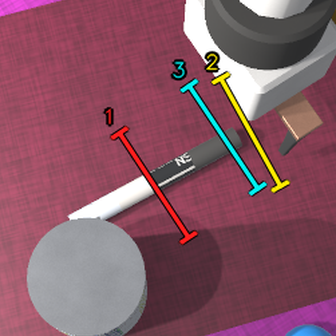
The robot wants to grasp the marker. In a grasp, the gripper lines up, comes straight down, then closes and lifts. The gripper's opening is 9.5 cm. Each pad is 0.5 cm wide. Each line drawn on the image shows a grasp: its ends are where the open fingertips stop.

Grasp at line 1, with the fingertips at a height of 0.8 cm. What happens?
It's held firmly, and lifts cleanly.
